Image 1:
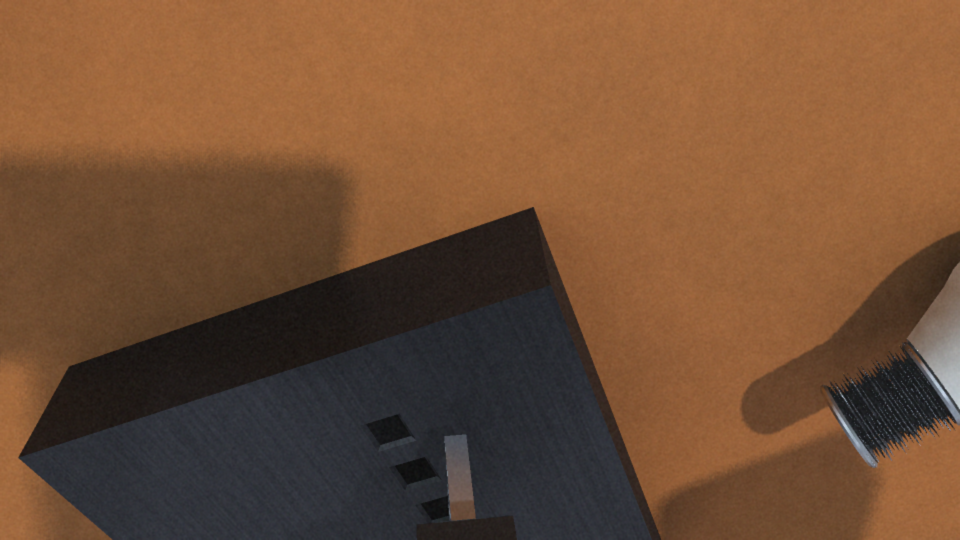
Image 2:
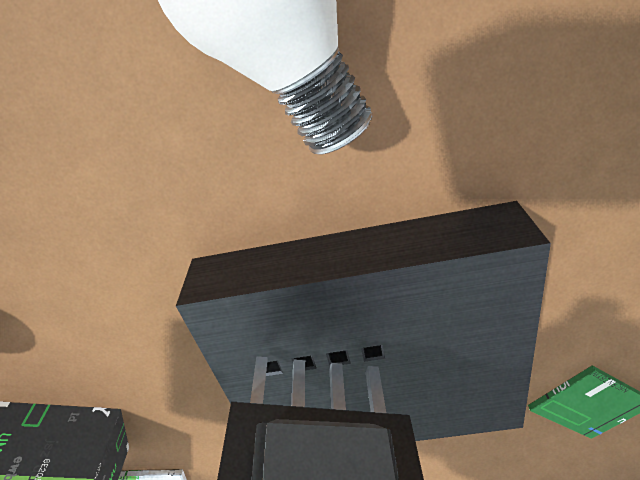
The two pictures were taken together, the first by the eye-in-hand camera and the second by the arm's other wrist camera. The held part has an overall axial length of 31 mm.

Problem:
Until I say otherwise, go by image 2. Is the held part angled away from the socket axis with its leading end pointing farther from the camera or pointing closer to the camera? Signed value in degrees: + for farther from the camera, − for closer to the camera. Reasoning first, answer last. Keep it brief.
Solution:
Leading end at [317, 365]
10 mm back along its center line: [318, 406]
If it were straight, that would be at [318, 408]
The difference has a component of 1.4 px closer to the camera
At about 2.93 px/mm, that's 1.4 / 2.93 = 0.5 mm
Its rear end leans asin(0.5 / 10) = 3° that way, so its leading end points farther from the camera
=> 3
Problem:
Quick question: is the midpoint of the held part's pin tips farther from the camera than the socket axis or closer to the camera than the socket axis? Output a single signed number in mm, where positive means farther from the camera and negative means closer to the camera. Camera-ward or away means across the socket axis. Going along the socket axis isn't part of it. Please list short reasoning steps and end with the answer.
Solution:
Image 2: leading end at [317, 365], socket at [321, 361]
Image 1: leading end at [458, 511], socket at [428, 492]
Let g be the gap along the axis, d the offset away from image 2's camera, and s the offset to the right in image 2
s ≈ -0.9 mm
In image 2 it looks 0.8 mm out along the axis: 0.79 g + 0.61 d = 0.8
In image 1 it looks 3.6 mm across the axis (right is positive): -0.98 d + 0.21 s = 3.6
Solving: g = 4.0 mm, d = -3.9 mm
=> -3.9
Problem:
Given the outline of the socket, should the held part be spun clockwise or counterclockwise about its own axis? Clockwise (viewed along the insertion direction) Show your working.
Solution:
Across its leading end, its midline runs from [256, 360] to [377, 370]
Matched to the socket, that would run from [258, 374] to [378, 356]
So it's rolled about 20° clockwise
=> Counterclockwise
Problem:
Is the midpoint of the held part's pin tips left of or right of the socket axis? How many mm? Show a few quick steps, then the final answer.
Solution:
Leading end at [317, 365], socket at [321, 361]
Gap along the axis ≈ 4.0 mm
Pushed straight in, it lands at [317, 350]
Its miss has a component of 3.8 px left
Scale that way ≈ 4.42 px/mm
Offset = 3.8 / 4.42 = 0.9 mm
=> 0.9 mm left
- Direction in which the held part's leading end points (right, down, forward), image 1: [-0.10, -0.58, 0.81]
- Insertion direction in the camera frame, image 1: [-0.05, -0.59, 0.80]
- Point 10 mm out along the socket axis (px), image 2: [322, 400]
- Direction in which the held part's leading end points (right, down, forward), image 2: [-0.01, -0.54, 0.84]
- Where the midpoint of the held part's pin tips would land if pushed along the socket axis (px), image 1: [457, 483]
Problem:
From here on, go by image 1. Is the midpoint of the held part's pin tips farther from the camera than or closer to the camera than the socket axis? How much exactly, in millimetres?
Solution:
1.6 mm closer
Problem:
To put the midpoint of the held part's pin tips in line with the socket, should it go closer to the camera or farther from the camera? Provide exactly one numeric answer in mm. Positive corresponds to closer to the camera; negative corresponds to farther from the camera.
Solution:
-1.6
